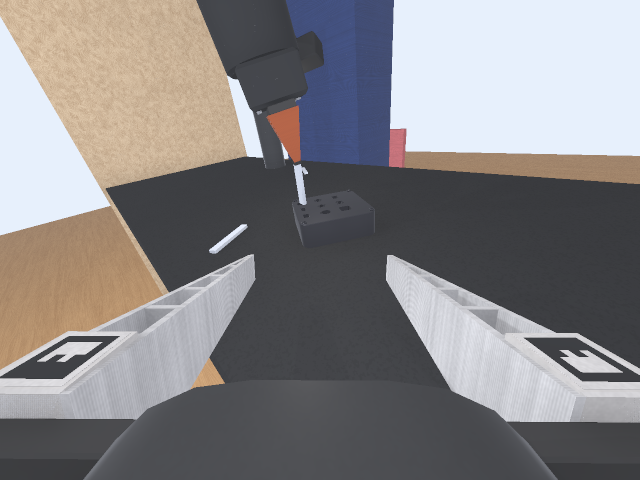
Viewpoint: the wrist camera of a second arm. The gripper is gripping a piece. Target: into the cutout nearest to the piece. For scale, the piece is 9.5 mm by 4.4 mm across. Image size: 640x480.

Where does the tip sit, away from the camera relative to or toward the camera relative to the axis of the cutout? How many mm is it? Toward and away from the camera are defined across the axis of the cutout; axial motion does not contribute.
Hard to tell from this view: somewhere between 15.0 mm toward and 0.0 mm. A closer look or another angle would help.

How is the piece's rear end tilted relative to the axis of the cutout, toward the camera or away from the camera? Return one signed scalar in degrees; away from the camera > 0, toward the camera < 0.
-3

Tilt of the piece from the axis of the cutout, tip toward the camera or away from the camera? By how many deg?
3° away

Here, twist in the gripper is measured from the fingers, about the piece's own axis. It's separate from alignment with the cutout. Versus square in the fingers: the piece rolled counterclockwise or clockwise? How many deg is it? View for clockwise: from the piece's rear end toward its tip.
Can't tell exactly from this view: probably between 9° counterclockwise and 69° counterclockwise. A closer look or another angle would help.

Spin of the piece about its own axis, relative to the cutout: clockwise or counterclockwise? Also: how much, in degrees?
Can't tell exactly from this view: probably between 7° counterclockwise and 67° counterclockwise. A closer look or another angle would help.

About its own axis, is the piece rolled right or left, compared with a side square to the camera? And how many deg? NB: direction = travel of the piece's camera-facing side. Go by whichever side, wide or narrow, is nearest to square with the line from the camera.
Unclear from this view: probably between 13° left and 47° right. I'd look again from closer, or from another side.

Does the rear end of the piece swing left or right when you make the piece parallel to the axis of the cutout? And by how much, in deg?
0°

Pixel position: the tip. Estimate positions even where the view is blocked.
(303, 203)

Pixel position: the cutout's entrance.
(303, 209)

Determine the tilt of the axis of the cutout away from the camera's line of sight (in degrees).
69

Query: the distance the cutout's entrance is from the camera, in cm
28.7 cm

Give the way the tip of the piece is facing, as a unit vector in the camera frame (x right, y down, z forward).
[0.10, 0.85, 0.52]

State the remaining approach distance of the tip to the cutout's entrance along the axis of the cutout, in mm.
9.7 mm

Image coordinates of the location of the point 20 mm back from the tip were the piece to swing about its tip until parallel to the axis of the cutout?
(300, 187)
